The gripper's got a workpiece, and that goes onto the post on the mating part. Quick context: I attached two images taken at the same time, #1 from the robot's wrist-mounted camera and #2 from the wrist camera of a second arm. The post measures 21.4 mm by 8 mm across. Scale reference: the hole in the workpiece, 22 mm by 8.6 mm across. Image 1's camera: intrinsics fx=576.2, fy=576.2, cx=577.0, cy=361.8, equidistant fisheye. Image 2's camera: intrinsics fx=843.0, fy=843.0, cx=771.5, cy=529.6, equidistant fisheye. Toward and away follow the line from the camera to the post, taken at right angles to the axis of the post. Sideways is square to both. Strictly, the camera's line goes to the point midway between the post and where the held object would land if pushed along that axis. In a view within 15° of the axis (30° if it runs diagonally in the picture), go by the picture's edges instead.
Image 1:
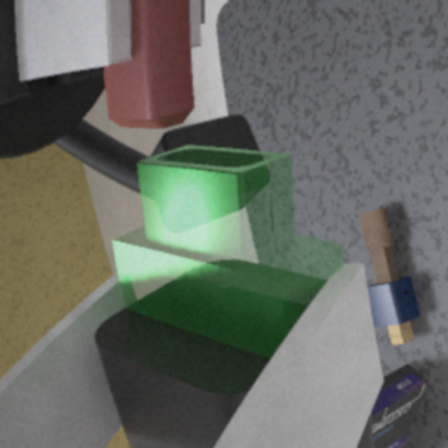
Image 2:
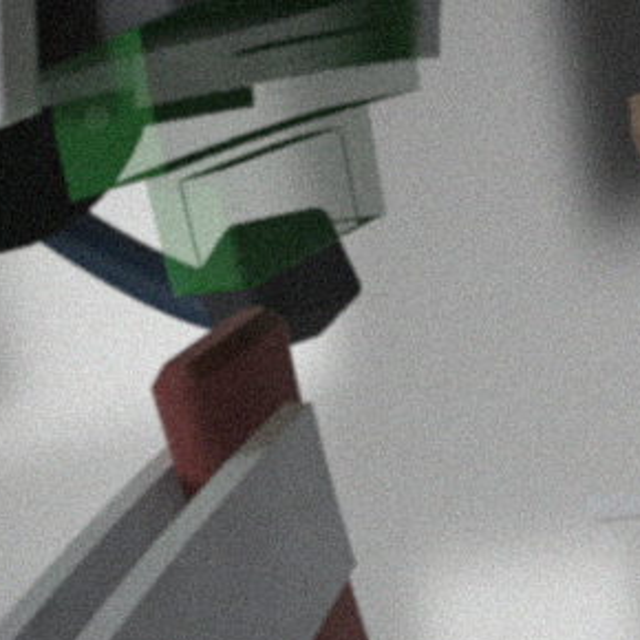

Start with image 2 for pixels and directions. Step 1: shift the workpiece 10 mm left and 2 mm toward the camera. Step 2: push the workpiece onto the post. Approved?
No. Tilt the workpiece's rear end 3.8 deg right, pivoting on its leading end. Twist it 11.9 deg counterclockwise, as seen from its rear end. Then make that move, and push it straight on.
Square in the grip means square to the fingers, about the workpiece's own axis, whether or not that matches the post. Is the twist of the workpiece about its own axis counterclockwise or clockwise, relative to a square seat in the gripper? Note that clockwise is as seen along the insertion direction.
Counterclockwise
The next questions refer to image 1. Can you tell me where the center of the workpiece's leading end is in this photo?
[210, 157]
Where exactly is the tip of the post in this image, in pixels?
[150, 125]
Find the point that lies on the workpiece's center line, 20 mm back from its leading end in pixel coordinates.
[221, 274]
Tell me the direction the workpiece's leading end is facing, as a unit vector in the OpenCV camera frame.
[0.15, -0.84, -0.52]
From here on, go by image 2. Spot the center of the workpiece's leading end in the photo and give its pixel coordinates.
[285, 251]
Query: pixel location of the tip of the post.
[216, 333]
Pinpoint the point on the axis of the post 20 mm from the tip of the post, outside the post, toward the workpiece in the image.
[184, 156]
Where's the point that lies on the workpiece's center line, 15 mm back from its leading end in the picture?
[258, 123]
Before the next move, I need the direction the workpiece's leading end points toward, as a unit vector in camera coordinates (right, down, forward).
[0.03, 0.82, 0.58]
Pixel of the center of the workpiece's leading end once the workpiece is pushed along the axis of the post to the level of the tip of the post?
[294, 307]
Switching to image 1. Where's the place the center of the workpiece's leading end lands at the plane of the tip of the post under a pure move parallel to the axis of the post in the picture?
[206, 115]
